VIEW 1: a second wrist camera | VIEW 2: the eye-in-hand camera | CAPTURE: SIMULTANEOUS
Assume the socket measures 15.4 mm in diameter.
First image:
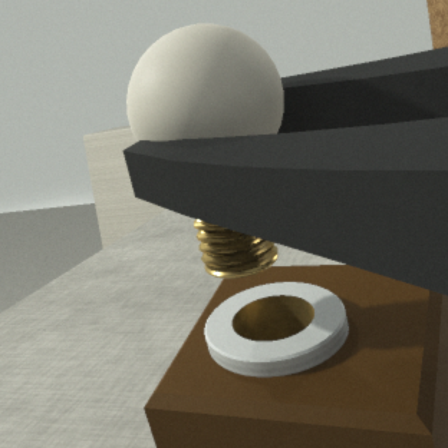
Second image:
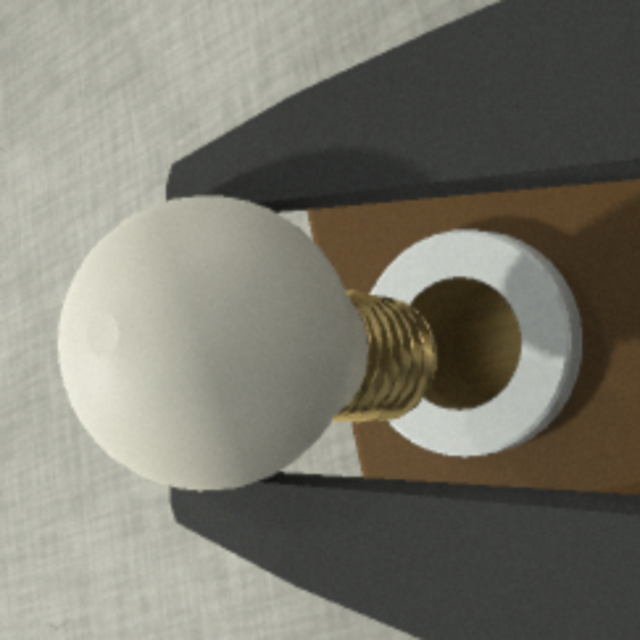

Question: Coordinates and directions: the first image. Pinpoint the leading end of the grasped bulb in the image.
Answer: (241, 263)

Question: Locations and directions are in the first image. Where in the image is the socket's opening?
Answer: (272, 317)

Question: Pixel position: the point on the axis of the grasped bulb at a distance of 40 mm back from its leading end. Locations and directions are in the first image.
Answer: (191, 48)

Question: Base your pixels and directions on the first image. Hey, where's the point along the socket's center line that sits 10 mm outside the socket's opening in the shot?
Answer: (261, 270)

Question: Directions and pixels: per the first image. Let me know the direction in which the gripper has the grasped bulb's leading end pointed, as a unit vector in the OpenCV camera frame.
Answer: [0.25, 0.95, 0.21]

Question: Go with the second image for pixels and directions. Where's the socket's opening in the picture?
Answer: (457, 343)

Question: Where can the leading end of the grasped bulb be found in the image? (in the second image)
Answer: (382, 359)

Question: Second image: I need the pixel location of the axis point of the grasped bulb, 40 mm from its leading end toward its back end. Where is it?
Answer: (133, 337)

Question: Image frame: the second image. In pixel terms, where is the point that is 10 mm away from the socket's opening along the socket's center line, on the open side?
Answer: (414, 344)

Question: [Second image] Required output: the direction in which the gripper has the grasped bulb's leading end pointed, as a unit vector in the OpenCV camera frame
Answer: [0.71, 0.03, 0.71]

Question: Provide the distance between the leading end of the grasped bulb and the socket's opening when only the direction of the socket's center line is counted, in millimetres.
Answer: 12.0 mm

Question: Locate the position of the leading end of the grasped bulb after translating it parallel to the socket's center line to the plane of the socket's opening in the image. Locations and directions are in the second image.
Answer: (435, 357)

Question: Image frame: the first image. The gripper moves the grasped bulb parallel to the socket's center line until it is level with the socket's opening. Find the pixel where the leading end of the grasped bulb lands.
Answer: (255, 319)

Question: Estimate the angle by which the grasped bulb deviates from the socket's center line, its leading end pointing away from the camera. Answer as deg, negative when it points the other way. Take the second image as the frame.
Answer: -1

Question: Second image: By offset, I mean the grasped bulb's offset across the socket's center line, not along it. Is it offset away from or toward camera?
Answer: Away

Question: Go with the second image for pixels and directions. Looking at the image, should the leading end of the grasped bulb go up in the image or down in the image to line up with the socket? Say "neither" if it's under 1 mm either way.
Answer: Up

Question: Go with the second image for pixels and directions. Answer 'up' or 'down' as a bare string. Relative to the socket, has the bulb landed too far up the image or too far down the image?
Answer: down

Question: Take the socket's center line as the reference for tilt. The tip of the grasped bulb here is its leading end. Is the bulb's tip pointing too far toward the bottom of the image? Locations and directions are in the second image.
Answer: Yes

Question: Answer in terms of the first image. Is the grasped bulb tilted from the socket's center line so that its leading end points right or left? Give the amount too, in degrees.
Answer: Left, 1°

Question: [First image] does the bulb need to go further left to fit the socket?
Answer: no

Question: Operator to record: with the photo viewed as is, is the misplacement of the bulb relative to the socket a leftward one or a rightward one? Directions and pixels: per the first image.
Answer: Leftward
